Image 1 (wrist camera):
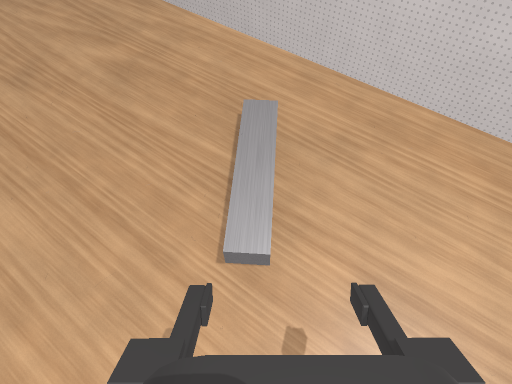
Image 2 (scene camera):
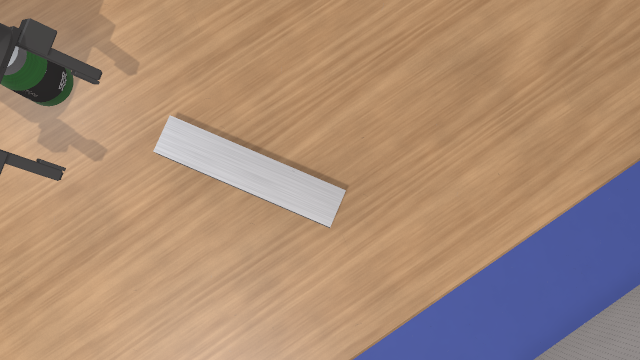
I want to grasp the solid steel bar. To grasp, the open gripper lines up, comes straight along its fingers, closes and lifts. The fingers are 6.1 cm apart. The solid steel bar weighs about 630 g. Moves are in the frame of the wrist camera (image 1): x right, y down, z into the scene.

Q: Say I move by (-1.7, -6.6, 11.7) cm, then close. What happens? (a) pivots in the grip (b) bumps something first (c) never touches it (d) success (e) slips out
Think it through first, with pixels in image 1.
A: Open fingertips: (210, 165) and (287, 164)
Their height above the table: 0.9 cm
Way in: clear.
The fingers overlap it by 2.0 cm from their tips.
Width at the pads: 3.0 cm
Once gripped, the pads press on it head-on.
Weight: about 630 g
Center of mass: (255, 171)
The pads can hold that.
Answer: d

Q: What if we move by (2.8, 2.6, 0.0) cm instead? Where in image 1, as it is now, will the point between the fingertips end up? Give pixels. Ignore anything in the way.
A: (343, 350)

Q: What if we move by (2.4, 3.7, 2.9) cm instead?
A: (321, 344)

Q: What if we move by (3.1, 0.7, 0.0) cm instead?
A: (352, 306)

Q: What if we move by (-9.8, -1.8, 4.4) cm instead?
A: (104, 237)

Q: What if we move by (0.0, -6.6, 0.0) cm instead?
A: (281, 142)

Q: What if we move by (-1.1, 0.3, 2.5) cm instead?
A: (256, 282)

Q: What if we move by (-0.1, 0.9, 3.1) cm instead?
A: (275, 291)

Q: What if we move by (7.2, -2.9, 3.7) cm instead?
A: (405, 218)
